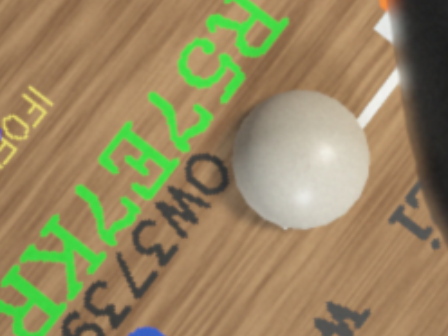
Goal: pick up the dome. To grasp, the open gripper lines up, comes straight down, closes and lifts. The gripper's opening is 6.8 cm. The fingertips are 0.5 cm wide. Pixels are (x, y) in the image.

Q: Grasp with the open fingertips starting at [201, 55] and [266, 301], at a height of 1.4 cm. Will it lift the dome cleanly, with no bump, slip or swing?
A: No
